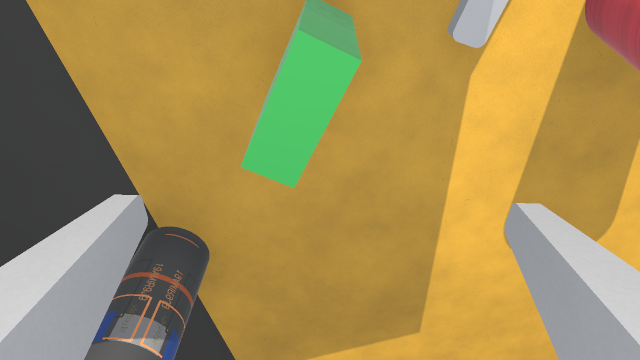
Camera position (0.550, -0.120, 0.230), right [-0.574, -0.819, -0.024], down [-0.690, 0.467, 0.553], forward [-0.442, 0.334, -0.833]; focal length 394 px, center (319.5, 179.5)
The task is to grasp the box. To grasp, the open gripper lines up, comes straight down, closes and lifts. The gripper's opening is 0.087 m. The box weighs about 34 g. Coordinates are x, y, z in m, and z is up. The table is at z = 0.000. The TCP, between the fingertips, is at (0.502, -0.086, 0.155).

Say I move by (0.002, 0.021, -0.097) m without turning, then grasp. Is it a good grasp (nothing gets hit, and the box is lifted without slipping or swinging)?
Yes.
